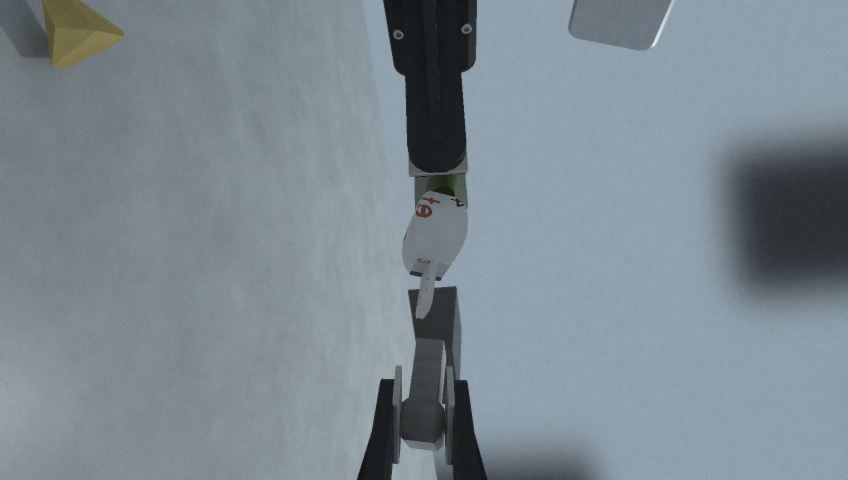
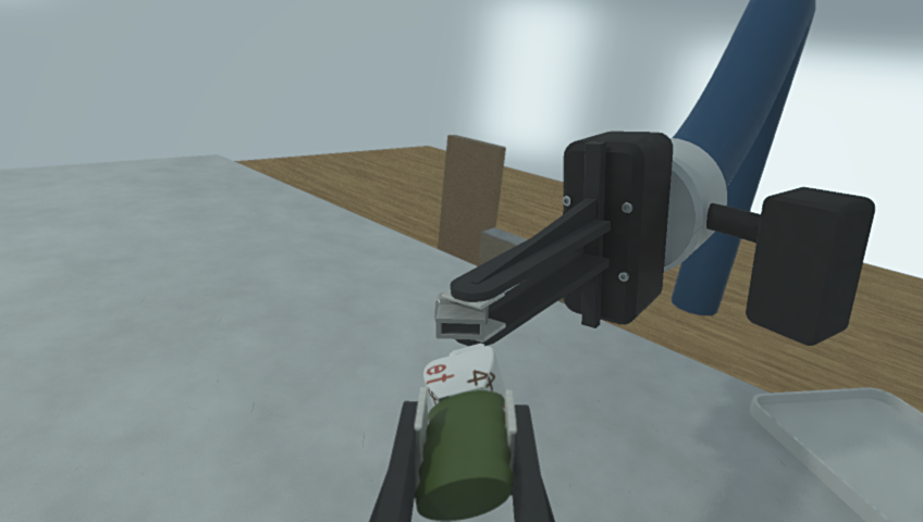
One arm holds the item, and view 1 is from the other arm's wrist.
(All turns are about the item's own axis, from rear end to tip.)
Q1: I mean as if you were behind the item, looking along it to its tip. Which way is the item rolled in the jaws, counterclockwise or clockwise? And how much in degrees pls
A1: Counterclockwise, 18°
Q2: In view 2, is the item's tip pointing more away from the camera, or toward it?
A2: Away
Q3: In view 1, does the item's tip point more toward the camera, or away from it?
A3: Toward
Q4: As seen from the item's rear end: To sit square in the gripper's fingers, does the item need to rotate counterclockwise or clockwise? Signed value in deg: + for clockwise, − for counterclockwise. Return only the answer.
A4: 18
